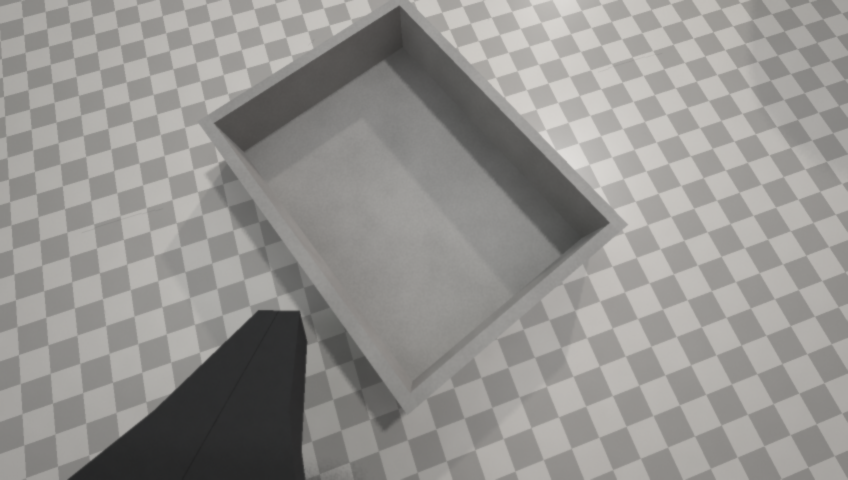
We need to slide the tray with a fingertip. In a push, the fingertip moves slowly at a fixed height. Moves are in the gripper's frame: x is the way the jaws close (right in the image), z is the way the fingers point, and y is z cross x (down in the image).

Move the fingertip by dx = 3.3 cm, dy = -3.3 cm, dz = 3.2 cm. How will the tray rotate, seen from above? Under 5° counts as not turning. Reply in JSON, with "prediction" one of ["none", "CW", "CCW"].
{"prediction": "none"}
